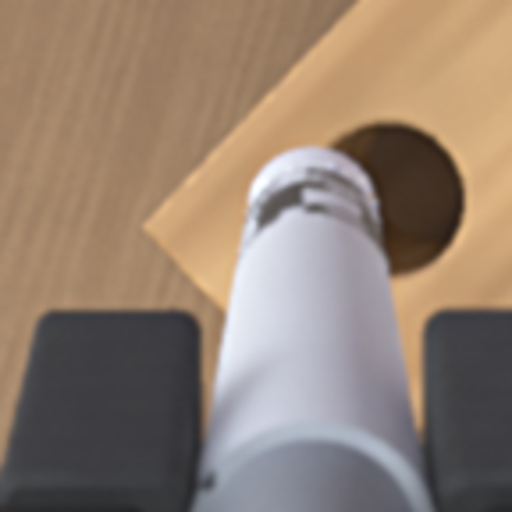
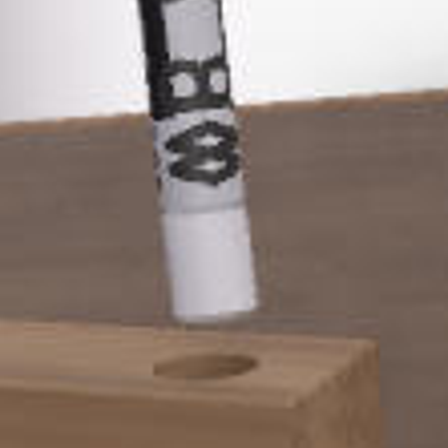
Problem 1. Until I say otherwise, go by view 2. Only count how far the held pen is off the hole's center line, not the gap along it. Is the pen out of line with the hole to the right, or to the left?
right
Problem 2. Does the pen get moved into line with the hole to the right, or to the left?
left
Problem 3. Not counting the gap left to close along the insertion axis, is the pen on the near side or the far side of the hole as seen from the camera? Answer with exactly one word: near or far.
near
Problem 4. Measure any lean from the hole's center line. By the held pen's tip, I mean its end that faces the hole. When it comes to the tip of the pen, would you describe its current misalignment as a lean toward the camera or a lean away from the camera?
Toward
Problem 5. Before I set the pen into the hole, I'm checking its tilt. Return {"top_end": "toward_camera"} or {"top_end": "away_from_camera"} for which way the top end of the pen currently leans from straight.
{"top_end": "away_from_camera"}
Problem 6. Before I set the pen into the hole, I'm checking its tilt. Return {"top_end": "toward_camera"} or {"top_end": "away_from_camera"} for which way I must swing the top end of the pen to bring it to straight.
{"top_end": "toward_camera"}
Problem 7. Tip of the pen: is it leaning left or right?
Right.
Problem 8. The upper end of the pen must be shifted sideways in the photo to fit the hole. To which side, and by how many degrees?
Right, 3°
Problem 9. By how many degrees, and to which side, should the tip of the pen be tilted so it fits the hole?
3° to the left
